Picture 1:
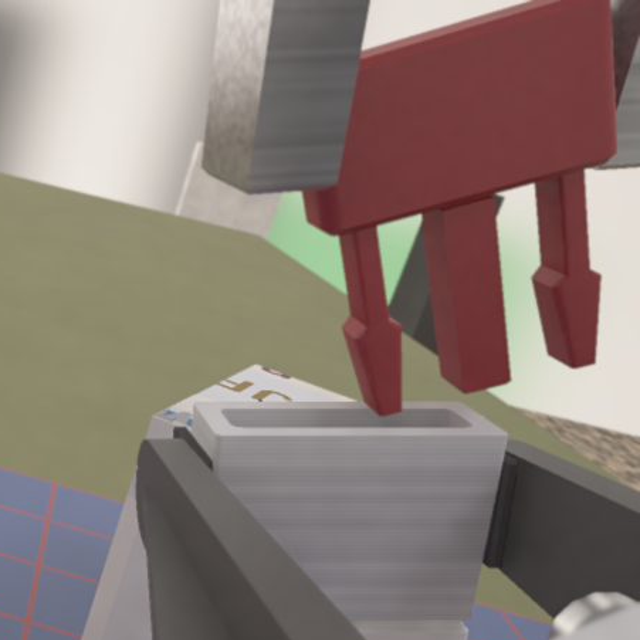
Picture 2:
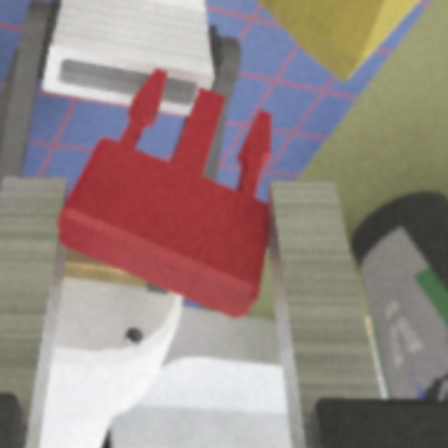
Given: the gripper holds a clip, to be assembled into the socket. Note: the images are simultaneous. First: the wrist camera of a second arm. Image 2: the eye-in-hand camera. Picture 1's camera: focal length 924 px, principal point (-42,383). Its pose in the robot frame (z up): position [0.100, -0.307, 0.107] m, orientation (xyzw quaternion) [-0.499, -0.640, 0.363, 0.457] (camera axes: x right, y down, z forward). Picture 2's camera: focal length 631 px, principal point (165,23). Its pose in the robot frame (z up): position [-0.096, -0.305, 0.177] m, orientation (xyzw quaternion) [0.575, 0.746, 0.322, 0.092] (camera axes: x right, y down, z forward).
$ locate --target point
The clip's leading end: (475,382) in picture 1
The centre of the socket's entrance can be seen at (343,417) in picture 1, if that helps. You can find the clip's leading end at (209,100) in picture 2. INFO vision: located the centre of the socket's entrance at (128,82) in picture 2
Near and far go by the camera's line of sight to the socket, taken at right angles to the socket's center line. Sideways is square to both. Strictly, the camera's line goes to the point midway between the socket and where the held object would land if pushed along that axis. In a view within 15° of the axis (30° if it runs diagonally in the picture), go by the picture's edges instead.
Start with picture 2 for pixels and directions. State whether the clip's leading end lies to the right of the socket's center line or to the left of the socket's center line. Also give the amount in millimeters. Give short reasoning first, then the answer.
Leading end at (209,100), socket at (128,82)
Gap along the axis ≈ 3.9 mm
Pushed straight in, it lands at (207,88)
Its miss has a component of 79.0 px to the right
Scale that way ≈ 4.61 px/mm
Offset = 79.0 / 4.61 = 17.1 mm
So: right, 17.1 mm
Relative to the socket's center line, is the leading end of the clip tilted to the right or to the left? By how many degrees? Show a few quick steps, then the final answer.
Leading end at (209,100)
30 mm back along its center line: (173,204)
If it were straight, that would be at (222,213)
The difference has a component of 48.4 px to the left
At about 5.77 px/mm, that's 48.4 / 5.77 = 8.4 mm
Its back end leans asin(8.4 / 30) = 16° that way, so its leading end points to the right
So: right, 16°
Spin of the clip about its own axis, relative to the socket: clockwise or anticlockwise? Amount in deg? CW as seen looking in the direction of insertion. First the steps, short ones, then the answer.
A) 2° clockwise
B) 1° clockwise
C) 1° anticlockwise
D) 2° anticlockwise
Across its leading end, its midline runs from (151,77) to (267,123)
Matched to the socket, that would run from (151,78) to (268,122)
So it's rolled about 2° clockwise
So: A
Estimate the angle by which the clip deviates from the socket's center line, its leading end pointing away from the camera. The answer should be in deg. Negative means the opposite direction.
3
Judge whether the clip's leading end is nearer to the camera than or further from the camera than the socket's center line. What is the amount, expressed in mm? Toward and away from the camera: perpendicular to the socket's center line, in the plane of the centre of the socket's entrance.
further, 2.5 mm
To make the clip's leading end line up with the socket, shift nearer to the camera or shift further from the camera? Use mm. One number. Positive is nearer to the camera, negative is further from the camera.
2.5
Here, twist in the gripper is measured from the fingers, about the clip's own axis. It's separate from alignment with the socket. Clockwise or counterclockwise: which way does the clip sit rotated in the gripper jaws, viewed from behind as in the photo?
Clockwise
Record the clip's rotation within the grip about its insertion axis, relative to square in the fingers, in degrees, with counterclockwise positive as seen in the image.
-16°
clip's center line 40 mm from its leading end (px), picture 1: (441,64)
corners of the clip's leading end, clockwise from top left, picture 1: (361,399), (568,347), (598,363), (380,417)
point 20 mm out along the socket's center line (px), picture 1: (366,261)
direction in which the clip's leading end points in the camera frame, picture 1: [0.28, 0.90, 0.33]
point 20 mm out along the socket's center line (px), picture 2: (125,149)
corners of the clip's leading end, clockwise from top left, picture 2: (155,67), (272,113), (262,133), (148,87)
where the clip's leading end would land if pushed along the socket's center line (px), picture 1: (470,411)
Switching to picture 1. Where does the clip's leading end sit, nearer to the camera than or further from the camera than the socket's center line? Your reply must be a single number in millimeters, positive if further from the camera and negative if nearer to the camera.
9.9
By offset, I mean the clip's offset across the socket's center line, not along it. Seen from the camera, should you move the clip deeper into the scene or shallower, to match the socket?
Shallower
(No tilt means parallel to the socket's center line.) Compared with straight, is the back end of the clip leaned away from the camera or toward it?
Toward the camera
